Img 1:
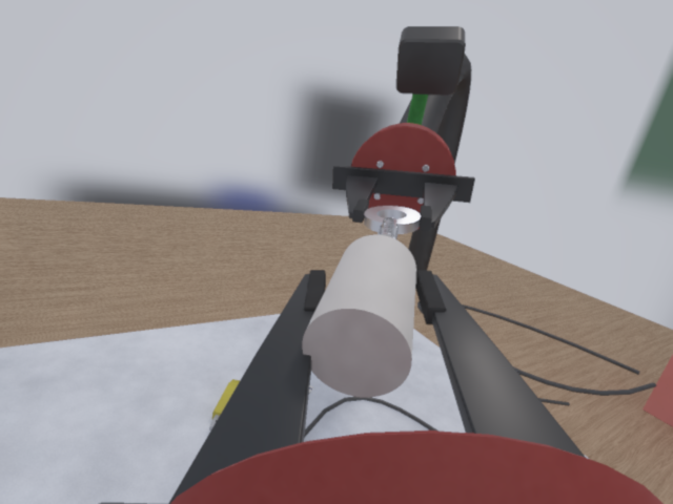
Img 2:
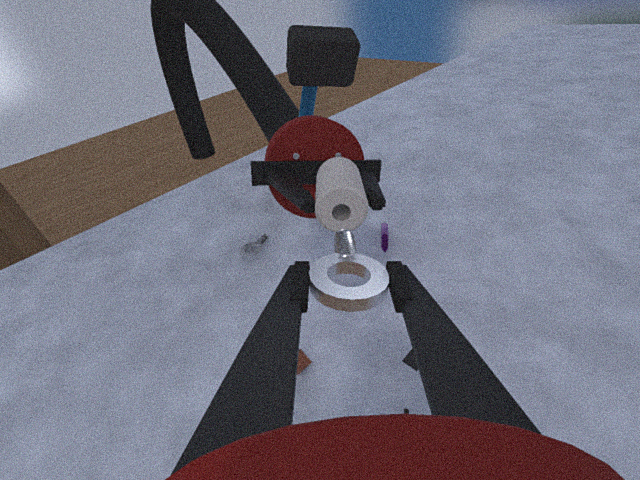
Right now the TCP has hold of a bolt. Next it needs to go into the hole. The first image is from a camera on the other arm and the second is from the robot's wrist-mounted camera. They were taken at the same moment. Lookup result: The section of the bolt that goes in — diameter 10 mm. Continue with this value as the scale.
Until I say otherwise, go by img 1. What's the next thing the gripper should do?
It's lined up and straight, so push it straight in.
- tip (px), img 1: x=385, y=242
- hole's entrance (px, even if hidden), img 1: x=378, y=269
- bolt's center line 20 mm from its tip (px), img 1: x=389, y=227
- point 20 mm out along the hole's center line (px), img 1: x=383, y=250
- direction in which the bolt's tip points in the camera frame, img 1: [-0.22, 0.41, -0.89]
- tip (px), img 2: x=344, y=237
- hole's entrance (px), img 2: x=341, y=212
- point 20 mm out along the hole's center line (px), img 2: x=343, y=229
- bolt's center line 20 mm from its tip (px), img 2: x=346, y=260
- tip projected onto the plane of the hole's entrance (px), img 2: x=341, y=212
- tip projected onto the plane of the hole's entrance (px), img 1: x=378, y=269

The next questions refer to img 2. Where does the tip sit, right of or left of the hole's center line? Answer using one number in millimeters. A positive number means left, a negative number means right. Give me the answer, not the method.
0.0
